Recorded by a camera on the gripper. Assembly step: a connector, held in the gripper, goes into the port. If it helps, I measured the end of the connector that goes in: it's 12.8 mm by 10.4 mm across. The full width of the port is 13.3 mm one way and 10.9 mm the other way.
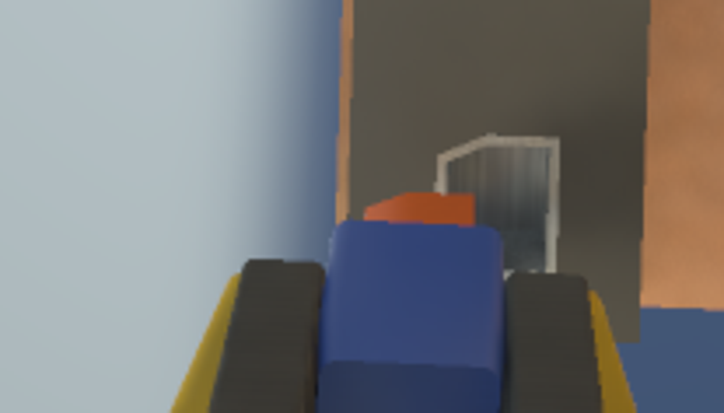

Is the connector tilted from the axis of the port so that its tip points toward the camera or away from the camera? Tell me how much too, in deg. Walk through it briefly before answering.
Tip at (416, 251)
20 mm back along its center line: (409, 382)
If it were straight, that would be at (403, 352)
The difference has a component of 30.5 px away from the camera
At about 11.56 px/mm, that's 30.5 / 11.56 = 2.6 mm
Its back end leans asin(2.6 / 20) = 7° that way, so its tip points toward the camera
=> toward, 7°
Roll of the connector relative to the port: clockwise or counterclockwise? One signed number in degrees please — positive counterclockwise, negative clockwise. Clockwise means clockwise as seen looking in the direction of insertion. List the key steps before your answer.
Across its tip, its midline runs from (363, 249) to (469, 254)
Matched to the port, that would run from (363, 250) to (469, 253)
So it's rolled about 2° clockwise
=> -2
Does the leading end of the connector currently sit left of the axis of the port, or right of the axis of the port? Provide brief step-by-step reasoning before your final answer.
Tip at (416, 251), port at (496, 207)
Gap along the axis ≈ 12.0 mm
Pushed straight in, it lands at (423, 203)
Its miss has a component of 73.5 px left
Scale that way ≈ 9.47 px/mm
Offset = 73.5 / 9.47 = 7.8 mm
=> left
